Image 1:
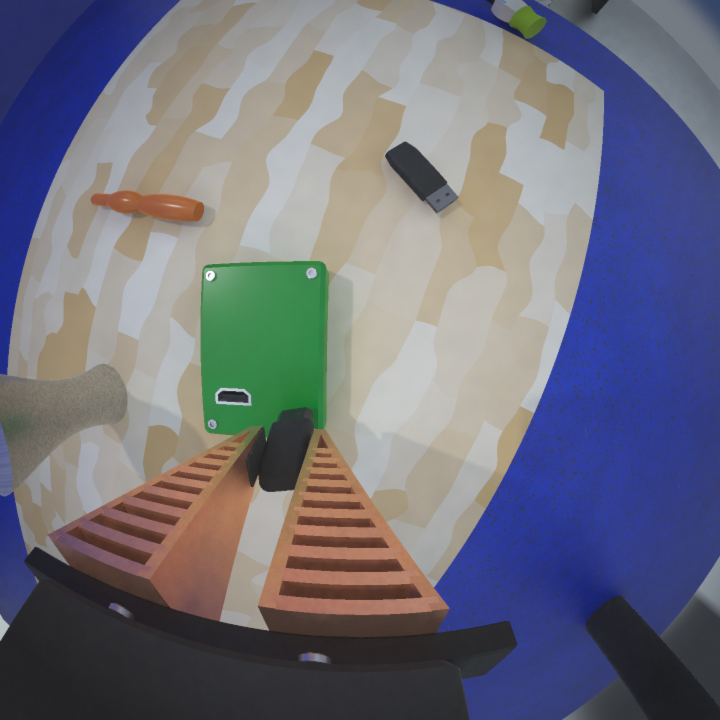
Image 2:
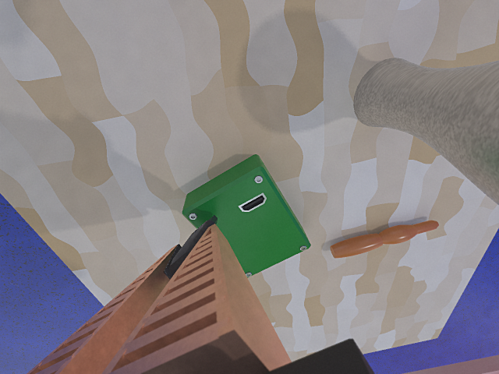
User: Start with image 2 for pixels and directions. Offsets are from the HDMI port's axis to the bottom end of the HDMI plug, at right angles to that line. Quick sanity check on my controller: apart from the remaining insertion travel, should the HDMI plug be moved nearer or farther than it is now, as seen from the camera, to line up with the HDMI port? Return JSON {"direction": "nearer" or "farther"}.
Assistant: {"direction": "nearer"}
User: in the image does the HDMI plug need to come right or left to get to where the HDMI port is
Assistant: right
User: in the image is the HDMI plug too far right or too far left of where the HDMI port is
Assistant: too far left
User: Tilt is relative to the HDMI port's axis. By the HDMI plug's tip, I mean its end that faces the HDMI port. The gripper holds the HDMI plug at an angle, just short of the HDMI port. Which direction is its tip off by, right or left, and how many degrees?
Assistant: Right, 11 degrees
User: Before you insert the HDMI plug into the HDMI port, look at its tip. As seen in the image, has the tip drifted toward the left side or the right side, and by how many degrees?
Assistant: The right side, 11 degrees
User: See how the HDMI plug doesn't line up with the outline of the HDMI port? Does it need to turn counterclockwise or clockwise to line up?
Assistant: clockwise
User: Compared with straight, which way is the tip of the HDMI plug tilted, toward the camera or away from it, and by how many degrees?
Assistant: Away from the camera, 16°
